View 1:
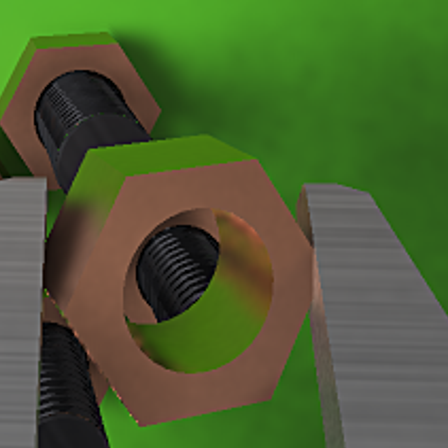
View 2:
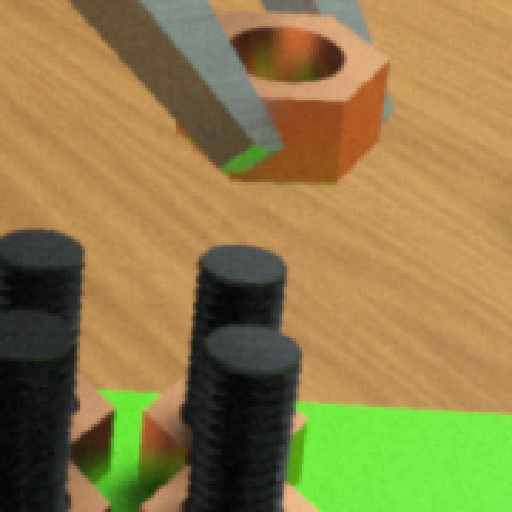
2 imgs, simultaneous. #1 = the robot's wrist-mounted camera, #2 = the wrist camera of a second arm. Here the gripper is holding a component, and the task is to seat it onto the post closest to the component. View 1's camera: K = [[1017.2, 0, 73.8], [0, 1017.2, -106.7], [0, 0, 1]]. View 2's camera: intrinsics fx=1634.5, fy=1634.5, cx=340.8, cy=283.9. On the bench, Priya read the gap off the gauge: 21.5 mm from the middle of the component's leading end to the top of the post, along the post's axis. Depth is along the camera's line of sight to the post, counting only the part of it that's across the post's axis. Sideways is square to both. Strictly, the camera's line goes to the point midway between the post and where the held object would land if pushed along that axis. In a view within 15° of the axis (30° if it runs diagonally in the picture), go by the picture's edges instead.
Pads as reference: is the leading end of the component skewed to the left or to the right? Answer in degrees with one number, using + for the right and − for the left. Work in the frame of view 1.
-17
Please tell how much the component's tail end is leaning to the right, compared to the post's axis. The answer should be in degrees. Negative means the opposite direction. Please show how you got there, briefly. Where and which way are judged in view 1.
Leading end at (153, 250)
10 mm back along its center line: (209, 298)
If it were straight, that would be at (185, 308)
The difference has a component of 26.2 px to the right
At about 15.75 px/mm, that's 26.2 / 15.75 = 1.7 mm
Its tail end leans asin(1.7 / 10) = 10° that way, so its leading end points to the left
=> 10
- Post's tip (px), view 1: (107, 165)
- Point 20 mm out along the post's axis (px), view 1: (149, 242)
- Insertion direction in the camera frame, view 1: [-0.13, -0.02, 0.99]
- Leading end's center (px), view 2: (278, 138)
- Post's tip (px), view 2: (253, 346)
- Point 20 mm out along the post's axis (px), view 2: (276, 153)
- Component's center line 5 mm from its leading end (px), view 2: (282, 89)
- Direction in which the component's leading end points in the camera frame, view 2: [-0.10, 0.81, 0.57]
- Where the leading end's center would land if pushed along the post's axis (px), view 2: (253, 346)
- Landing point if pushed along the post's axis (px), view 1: (107, 165)
